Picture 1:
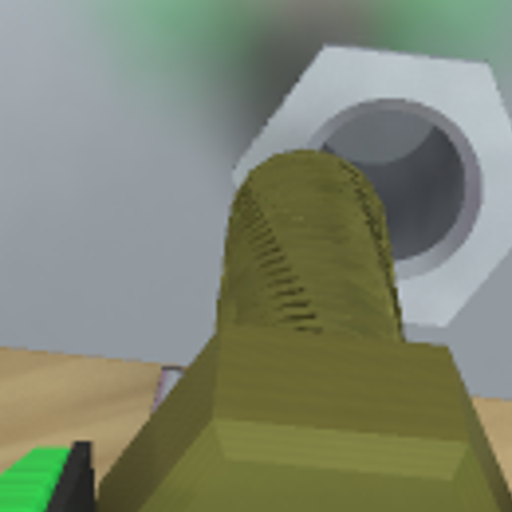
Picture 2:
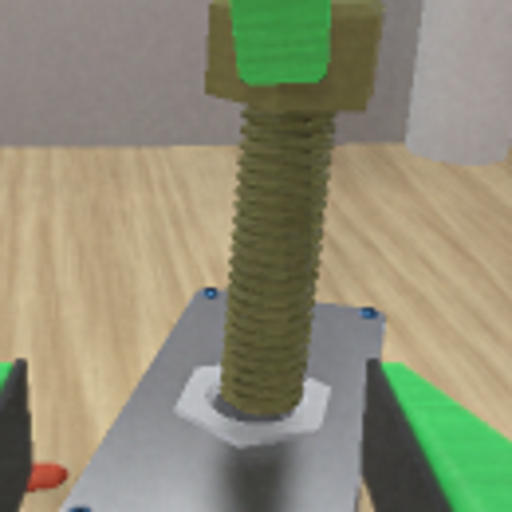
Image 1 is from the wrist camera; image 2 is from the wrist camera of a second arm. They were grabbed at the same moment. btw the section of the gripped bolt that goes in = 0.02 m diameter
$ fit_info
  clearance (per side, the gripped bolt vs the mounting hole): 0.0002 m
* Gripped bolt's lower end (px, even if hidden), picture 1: (306, 223)
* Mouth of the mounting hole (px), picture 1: (388, 192)
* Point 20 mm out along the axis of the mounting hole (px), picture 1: (395, 243)
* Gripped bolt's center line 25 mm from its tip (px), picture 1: (308, 299)
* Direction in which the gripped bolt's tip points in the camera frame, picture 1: [-0.01, -0.46, 0.89]
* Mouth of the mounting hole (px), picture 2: (254, 397)
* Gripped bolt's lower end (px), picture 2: (261, 395)
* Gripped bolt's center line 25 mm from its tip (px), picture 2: (270, 297)
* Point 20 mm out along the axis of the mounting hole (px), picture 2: (259, 324)
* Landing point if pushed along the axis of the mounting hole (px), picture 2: (259, 420)
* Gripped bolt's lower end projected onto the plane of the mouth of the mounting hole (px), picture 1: (306, 206)

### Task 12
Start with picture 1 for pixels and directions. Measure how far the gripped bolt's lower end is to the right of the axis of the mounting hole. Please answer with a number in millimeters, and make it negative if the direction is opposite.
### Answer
-10.6

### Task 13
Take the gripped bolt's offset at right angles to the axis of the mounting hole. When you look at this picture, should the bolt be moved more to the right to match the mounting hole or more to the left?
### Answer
right

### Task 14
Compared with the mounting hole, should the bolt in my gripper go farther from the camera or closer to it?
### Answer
It should go closer to the camera.

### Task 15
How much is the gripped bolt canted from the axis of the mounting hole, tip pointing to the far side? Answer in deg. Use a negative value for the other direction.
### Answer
-1

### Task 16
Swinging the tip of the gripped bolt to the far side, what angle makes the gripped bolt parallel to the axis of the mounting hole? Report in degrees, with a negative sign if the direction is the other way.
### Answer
1
